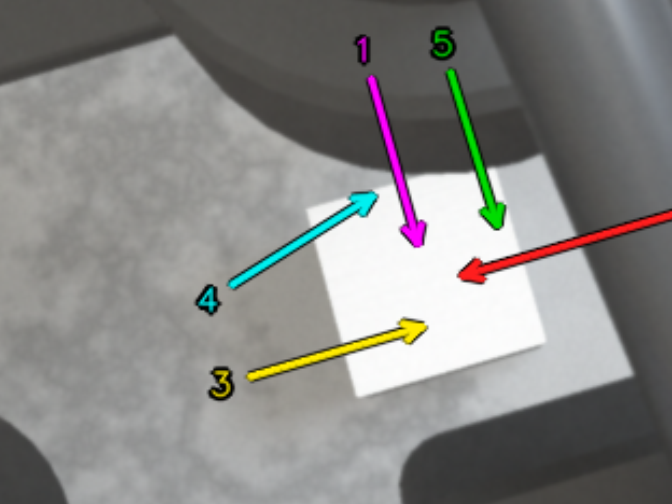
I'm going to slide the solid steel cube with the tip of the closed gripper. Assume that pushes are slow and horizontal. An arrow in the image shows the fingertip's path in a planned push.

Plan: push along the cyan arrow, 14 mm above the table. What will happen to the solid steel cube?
It slides, and turns clockwise by about 40° (seen from above).
